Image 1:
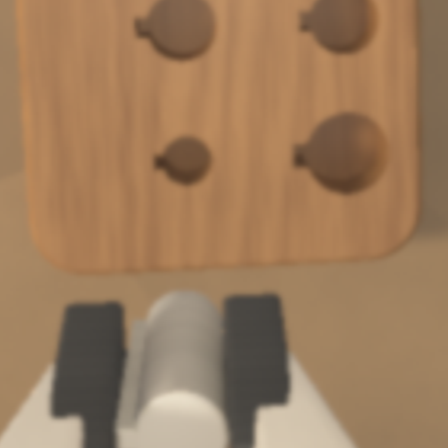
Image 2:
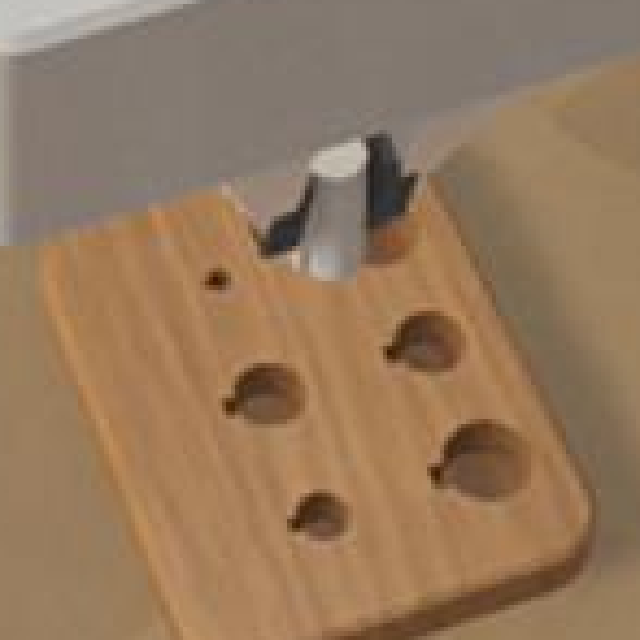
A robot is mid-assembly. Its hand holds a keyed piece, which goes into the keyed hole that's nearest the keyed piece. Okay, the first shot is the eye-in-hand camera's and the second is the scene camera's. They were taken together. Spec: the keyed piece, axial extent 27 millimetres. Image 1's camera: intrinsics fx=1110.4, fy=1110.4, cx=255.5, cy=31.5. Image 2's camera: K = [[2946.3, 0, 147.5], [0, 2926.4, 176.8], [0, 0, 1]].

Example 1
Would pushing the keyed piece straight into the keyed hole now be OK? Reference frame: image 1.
Yes. It's lined up and straight, so slide it straight in.
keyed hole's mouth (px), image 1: [187, 161]
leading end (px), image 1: [184, 326]
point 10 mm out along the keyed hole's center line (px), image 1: [187, 174]
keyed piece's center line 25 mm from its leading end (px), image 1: [180, 431]
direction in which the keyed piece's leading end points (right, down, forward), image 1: [-0.05, -0.12, 0.99]
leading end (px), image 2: [332, 257]
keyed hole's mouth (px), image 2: [323, 514]
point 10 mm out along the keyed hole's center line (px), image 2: [324, 486]
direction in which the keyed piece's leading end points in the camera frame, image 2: [0.04, 0.57, 0.82]
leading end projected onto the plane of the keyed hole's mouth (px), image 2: [323, 513]
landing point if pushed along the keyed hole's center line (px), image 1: [187, 160]
